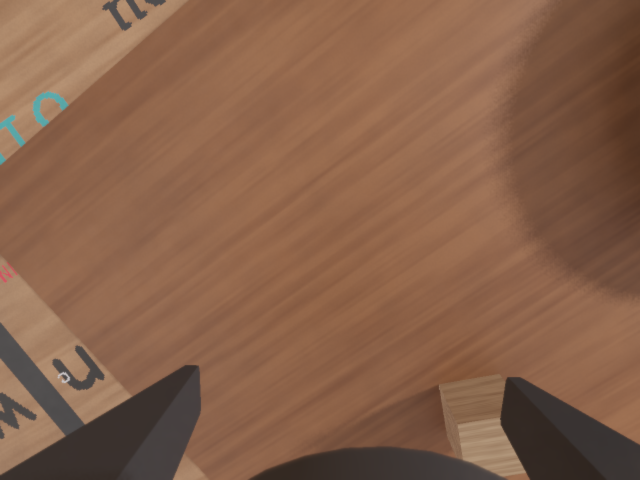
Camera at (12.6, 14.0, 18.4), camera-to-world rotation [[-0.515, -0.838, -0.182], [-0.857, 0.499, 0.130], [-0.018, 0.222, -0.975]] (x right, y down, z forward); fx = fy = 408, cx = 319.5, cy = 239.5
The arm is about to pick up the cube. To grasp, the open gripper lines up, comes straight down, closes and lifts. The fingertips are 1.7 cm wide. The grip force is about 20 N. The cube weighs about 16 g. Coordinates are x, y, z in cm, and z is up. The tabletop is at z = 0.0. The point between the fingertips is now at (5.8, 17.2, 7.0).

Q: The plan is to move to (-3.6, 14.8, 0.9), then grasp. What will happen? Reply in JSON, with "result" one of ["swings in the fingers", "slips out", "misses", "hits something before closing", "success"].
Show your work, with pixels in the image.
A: Open fingertips: (384, 442) and (578, 449)
Their height above the table: 0.9 cm
Way in: clear.
The fingers overlap it by 2.1 cm from their tips.
Width at the pads: 3.1 cm
Once gripped, the pads press on it about 5° from head-on.
Weight: about 16 g
Center of mass: (483, 425), 1.3 cm horizontally from the middle of where it's gripped
The pads can hold that.
Answer: {"result": "success"}
